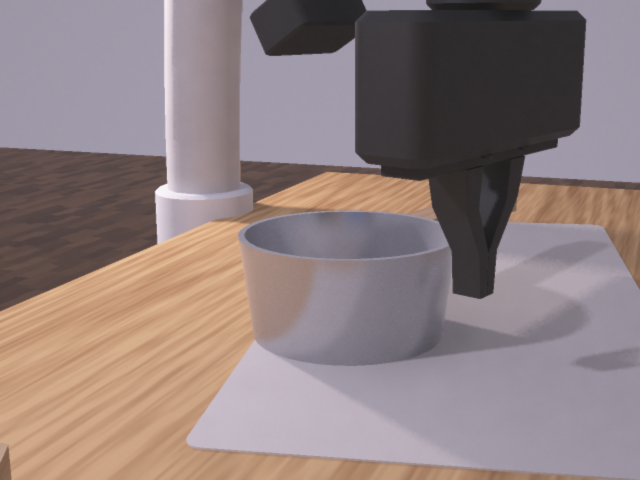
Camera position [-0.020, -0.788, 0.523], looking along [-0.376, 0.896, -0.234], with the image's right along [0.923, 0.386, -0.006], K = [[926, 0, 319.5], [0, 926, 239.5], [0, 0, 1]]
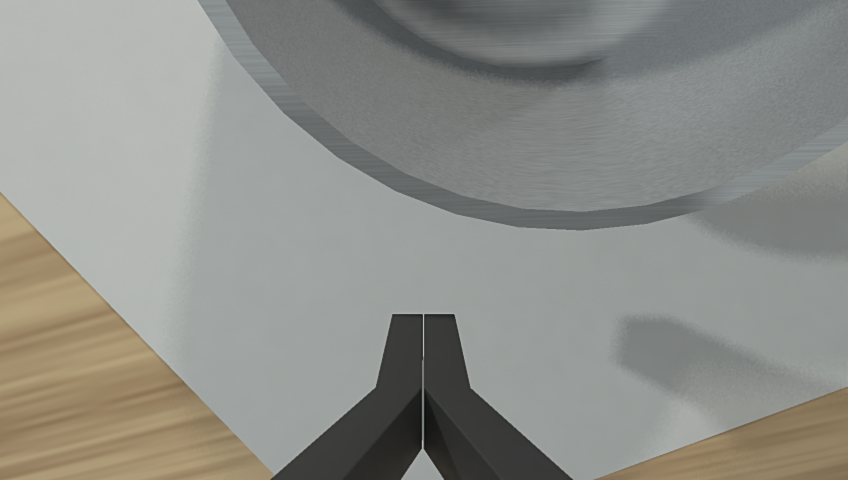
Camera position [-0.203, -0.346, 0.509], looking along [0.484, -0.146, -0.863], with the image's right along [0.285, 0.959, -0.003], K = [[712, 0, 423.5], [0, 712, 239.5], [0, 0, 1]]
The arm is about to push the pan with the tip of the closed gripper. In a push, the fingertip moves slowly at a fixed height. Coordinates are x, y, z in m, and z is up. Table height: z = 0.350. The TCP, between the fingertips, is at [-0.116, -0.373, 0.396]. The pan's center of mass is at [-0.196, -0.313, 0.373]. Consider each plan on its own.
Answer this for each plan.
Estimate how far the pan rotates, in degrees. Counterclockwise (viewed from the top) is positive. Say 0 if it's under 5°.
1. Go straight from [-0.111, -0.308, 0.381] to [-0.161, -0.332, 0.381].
-23
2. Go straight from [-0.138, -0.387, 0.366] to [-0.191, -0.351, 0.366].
-9
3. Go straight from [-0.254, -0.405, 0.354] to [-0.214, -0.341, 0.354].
0
